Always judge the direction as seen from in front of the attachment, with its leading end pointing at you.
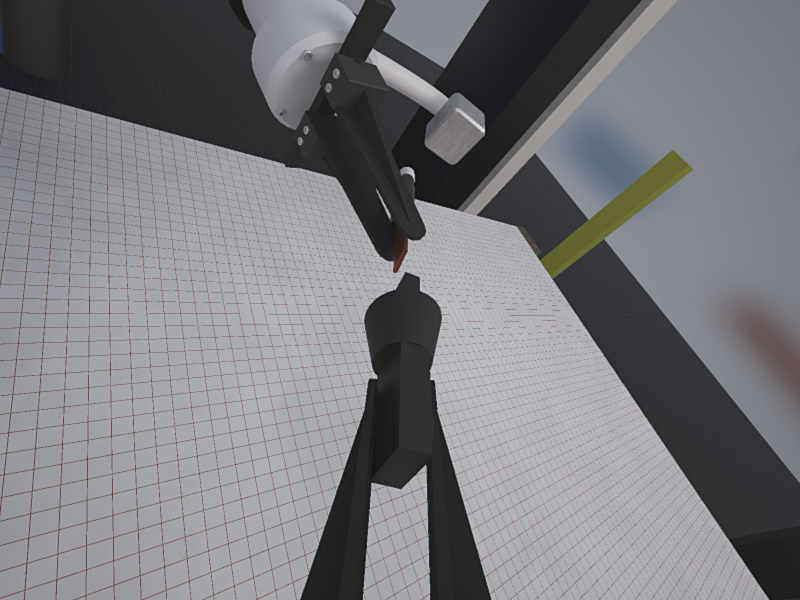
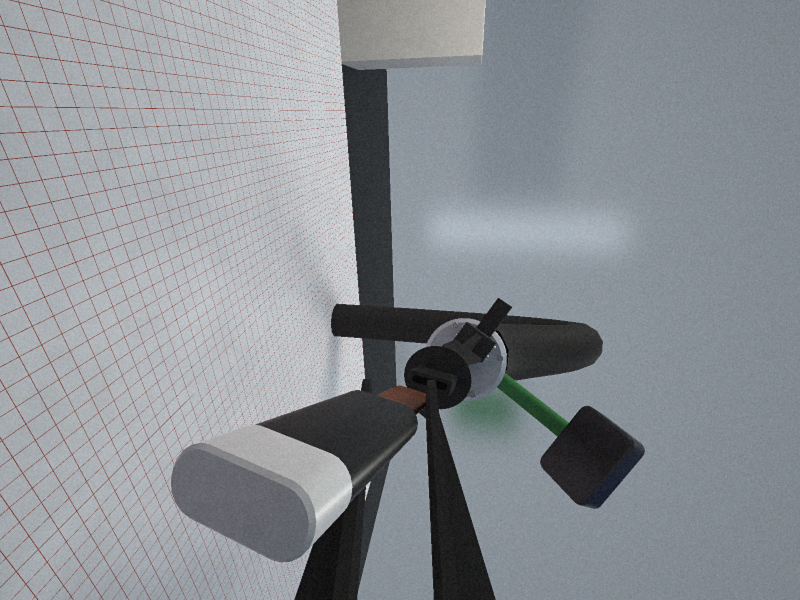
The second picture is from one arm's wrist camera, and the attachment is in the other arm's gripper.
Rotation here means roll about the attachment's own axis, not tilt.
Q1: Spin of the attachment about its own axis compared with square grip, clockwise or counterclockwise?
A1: Counterclockwise
